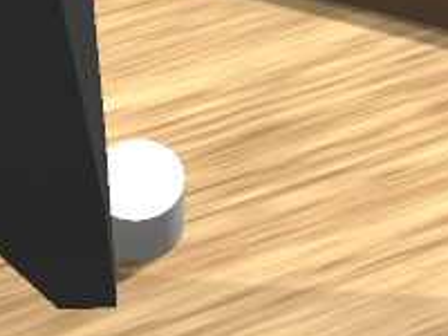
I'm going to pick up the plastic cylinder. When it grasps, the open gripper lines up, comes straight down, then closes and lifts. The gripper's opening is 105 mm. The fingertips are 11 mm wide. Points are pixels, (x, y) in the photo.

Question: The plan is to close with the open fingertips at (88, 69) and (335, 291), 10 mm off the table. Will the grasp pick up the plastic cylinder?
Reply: No
